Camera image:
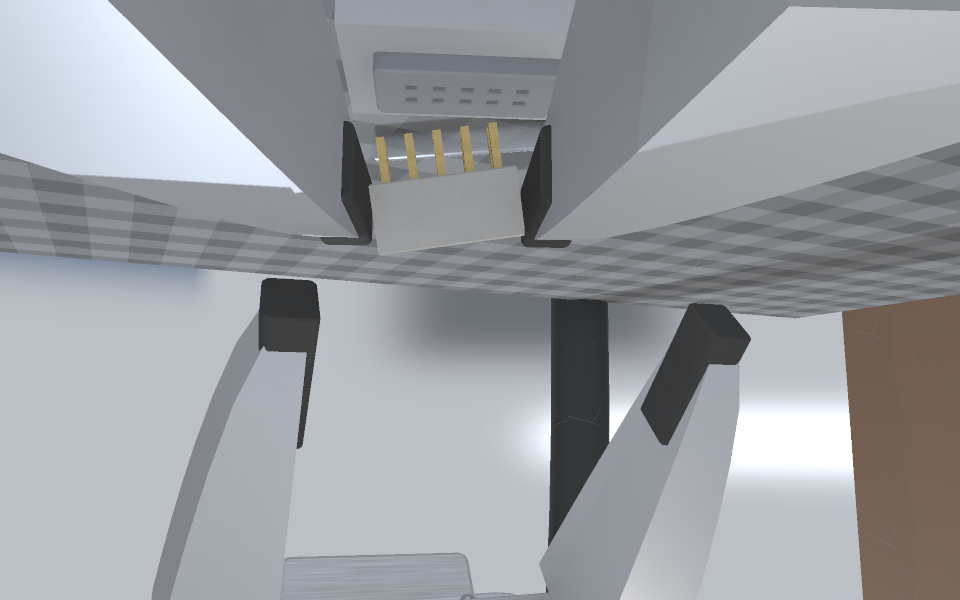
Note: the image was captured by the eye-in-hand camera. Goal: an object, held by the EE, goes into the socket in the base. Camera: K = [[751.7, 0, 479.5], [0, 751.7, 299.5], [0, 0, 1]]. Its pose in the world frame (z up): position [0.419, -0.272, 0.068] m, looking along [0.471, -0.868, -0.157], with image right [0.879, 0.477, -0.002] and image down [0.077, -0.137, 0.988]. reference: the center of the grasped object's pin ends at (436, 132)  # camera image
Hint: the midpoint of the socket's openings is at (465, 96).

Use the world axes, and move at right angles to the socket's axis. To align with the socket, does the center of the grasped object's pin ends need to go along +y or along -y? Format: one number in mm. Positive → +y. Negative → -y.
1.6
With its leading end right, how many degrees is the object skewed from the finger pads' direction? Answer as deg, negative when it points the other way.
-8
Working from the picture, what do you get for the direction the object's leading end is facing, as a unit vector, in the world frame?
[-0.23, 0.15, -0.96]
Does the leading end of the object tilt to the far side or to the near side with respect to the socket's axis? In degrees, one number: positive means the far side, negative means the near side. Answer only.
-14
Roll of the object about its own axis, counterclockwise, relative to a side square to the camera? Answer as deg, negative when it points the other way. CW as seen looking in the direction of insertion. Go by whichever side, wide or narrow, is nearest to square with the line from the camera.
-1
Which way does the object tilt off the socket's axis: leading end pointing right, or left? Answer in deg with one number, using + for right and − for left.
-8
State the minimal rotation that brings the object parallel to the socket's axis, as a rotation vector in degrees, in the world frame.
[-8, -14, 0]
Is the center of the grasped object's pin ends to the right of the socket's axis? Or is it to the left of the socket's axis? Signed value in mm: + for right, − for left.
-5.4
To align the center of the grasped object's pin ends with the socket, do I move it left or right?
Right
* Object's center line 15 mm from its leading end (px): (447, 214)
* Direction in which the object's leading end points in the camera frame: [-0.13, -0.99, -0.09]
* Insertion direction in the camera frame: [0.00, -0.99, 0.16]
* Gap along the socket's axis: 7.4 mm
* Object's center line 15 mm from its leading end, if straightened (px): (435, 212)
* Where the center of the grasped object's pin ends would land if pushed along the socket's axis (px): (436, 94)
